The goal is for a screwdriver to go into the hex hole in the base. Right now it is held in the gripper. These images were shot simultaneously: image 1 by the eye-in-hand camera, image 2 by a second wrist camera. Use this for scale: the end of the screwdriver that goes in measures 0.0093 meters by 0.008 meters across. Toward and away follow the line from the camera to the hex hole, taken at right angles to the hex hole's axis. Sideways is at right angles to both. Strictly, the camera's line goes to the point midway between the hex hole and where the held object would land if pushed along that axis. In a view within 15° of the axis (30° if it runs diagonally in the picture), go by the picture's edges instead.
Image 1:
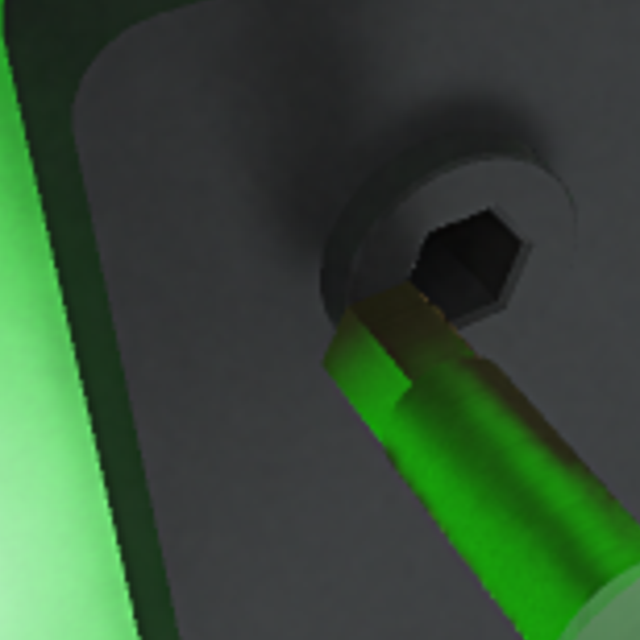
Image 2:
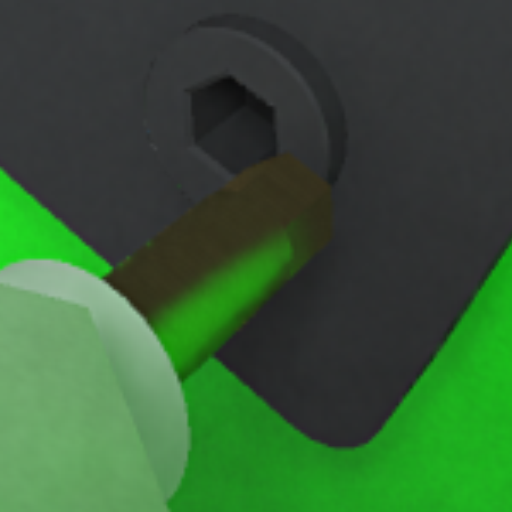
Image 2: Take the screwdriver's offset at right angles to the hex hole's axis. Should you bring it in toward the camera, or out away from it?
Out away from it
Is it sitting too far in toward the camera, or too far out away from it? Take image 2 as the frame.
Too far in toward the camera
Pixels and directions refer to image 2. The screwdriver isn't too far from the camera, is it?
No, it isn't.
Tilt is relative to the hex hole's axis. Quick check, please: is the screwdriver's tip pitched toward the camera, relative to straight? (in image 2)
No
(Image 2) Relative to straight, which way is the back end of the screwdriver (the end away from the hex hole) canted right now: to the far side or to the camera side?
Camera side
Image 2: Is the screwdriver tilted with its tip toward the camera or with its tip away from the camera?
It's tilted 2° with its tip away from the camera.
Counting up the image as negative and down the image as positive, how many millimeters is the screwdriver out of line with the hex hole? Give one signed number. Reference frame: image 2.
+8.0 mm
